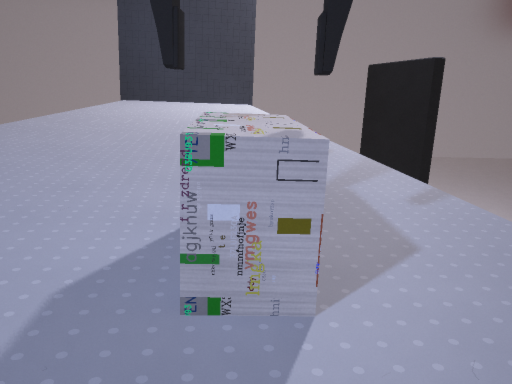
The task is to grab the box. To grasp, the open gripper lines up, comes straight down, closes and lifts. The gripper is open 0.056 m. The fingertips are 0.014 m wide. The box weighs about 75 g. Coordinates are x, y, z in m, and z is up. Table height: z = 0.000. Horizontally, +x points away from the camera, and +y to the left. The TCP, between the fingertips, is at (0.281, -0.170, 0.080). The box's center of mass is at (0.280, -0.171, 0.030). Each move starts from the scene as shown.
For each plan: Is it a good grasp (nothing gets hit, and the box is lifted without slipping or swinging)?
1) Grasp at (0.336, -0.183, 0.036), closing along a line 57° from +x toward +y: No
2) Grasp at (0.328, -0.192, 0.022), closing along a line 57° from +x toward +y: No
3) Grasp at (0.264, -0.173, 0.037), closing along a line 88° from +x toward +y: Yes
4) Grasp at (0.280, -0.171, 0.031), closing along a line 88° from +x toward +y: Yes
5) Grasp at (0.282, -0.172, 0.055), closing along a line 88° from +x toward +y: Yes
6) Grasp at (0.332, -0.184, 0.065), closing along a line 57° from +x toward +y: No
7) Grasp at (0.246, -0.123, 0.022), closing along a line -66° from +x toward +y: No
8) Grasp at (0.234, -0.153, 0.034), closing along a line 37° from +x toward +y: No
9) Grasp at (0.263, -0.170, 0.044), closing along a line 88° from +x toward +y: Yes
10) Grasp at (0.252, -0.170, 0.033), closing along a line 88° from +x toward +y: Yes
